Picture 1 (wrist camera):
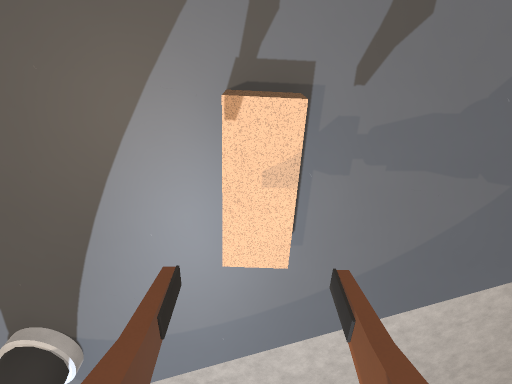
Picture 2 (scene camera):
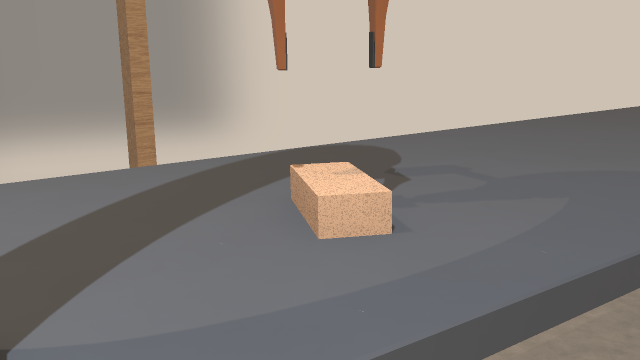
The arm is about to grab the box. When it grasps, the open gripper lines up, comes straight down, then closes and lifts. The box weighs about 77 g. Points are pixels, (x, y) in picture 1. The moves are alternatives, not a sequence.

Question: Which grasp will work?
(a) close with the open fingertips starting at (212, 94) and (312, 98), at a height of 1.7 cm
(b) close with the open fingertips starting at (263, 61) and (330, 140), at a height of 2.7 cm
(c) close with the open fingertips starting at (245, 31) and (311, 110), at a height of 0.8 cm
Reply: (a)

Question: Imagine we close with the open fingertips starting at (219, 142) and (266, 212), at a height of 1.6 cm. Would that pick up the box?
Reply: No.

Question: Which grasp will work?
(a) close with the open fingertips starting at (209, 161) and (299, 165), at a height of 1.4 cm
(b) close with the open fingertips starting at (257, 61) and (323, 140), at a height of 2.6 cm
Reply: (a)

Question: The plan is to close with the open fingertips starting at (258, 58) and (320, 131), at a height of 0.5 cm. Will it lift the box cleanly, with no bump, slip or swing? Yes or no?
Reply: No

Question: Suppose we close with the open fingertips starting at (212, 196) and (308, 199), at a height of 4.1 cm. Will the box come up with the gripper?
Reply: No

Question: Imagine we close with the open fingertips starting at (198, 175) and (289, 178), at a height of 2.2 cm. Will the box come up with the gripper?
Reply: No.
